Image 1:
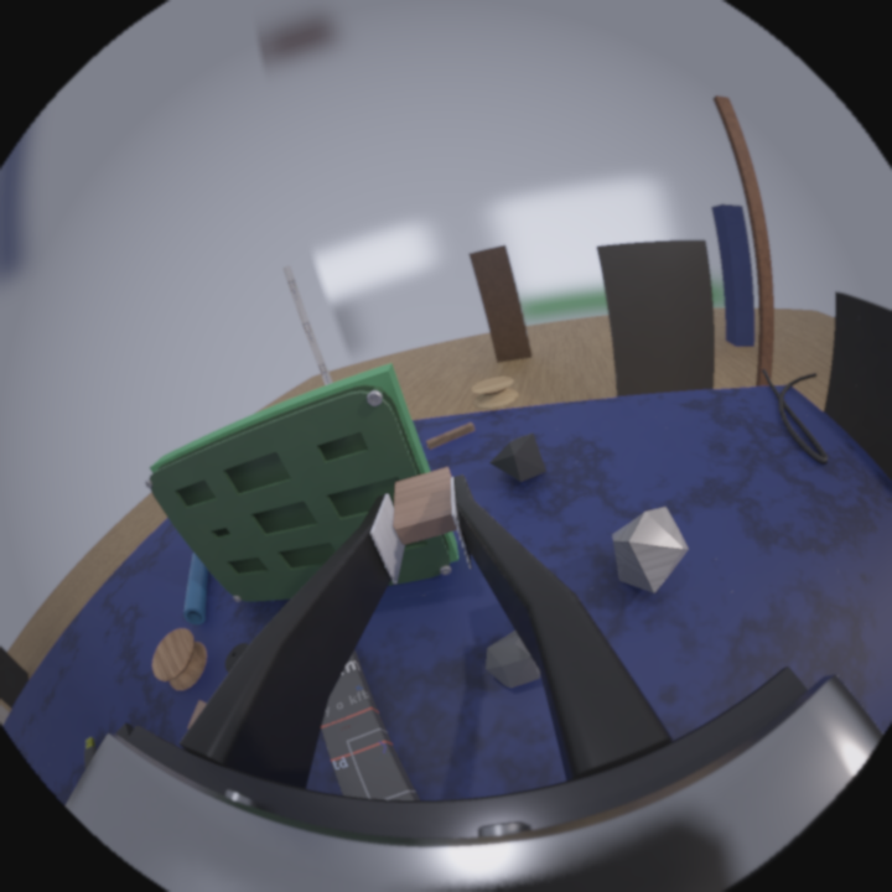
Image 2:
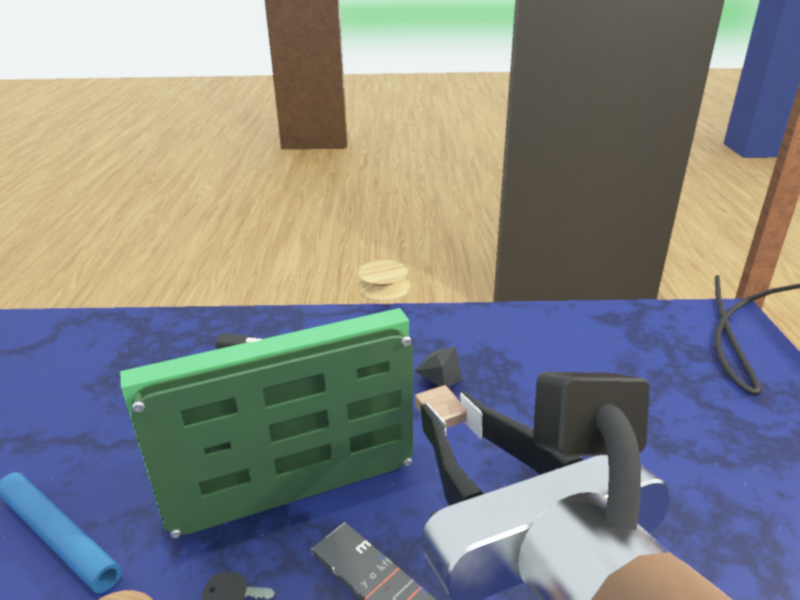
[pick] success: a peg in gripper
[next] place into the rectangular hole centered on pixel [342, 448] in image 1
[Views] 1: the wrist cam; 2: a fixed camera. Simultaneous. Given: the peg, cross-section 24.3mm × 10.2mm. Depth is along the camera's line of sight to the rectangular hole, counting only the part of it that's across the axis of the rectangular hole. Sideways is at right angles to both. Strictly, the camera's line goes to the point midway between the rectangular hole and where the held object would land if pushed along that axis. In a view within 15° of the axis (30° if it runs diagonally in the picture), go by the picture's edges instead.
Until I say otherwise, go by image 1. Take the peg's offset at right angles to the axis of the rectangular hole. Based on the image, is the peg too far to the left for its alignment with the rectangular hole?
No
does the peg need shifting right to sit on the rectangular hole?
no
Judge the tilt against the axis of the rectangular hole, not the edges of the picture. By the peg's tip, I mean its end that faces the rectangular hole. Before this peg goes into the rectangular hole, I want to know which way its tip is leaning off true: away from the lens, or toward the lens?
Away from the lens
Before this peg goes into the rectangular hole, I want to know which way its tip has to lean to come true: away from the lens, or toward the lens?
Toward the lens
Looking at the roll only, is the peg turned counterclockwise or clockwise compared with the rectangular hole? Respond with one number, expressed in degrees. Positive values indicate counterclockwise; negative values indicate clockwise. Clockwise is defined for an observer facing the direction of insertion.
0
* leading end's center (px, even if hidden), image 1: [424, 483]
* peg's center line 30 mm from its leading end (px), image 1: [428, 524]
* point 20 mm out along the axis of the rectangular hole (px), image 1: [332, 469]
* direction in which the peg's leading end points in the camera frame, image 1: [-0.10, -0.41, 0.91]
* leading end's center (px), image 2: [429, 394]
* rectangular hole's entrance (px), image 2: [373, 370]
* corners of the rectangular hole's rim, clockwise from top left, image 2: [356, 368], [389, 360], [390, 372], [357, 380]
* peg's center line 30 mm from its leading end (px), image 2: [450, 419]
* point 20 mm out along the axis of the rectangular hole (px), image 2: [383, 387]
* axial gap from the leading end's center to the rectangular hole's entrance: 16.6 mm
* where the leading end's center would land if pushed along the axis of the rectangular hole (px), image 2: [420, 381]
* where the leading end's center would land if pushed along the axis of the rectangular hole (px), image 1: [424, 464]
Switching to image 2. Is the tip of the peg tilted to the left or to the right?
The tip is tilted to the left.
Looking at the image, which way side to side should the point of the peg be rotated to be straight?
Right
